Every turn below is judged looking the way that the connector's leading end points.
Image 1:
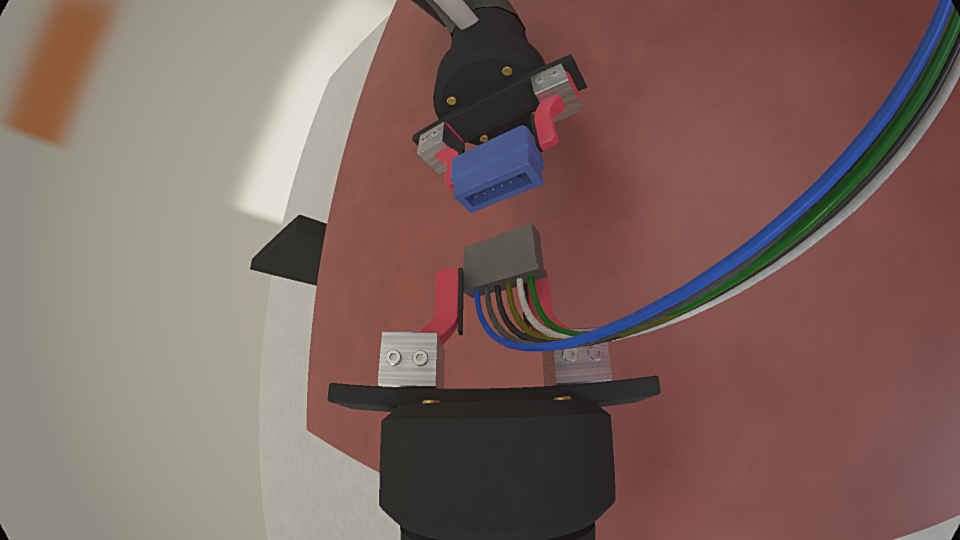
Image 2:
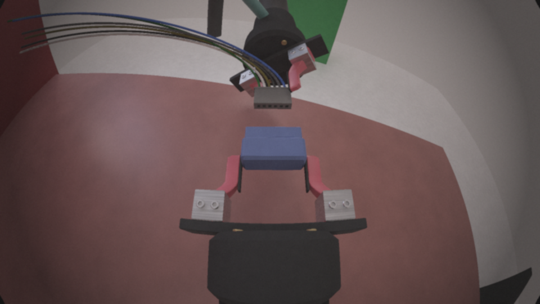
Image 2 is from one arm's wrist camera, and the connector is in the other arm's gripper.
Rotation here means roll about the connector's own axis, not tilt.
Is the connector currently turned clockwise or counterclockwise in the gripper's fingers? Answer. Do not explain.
counterclockwise
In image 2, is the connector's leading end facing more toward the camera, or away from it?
toward
